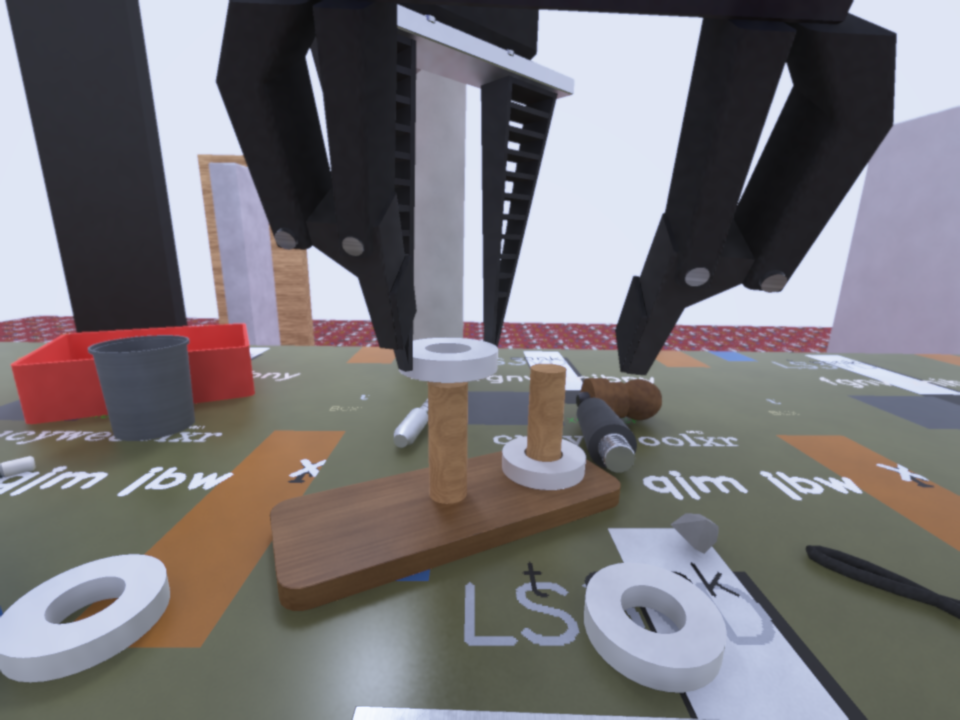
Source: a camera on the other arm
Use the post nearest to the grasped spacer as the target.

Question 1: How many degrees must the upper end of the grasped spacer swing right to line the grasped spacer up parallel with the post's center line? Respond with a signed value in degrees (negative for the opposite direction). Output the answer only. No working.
0

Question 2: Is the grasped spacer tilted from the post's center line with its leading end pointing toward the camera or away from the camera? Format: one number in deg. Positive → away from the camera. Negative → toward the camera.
0

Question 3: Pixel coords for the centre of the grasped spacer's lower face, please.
[448, 368]

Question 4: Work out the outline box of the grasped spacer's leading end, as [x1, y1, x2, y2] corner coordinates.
[398, 356, 496, 383]

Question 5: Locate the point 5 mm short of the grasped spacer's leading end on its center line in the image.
[448, 356]

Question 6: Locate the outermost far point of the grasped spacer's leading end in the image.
[448, 356]

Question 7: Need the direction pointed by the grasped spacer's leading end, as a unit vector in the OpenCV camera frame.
[-0.02, 0.97, 0.25]

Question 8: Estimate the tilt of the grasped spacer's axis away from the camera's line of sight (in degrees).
74 deg

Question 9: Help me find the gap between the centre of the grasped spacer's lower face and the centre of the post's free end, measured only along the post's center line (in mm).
5.6 mm

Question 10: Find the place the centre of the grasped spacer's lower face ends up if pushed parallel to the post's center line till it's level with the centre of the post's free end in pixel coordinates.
[448, 381]
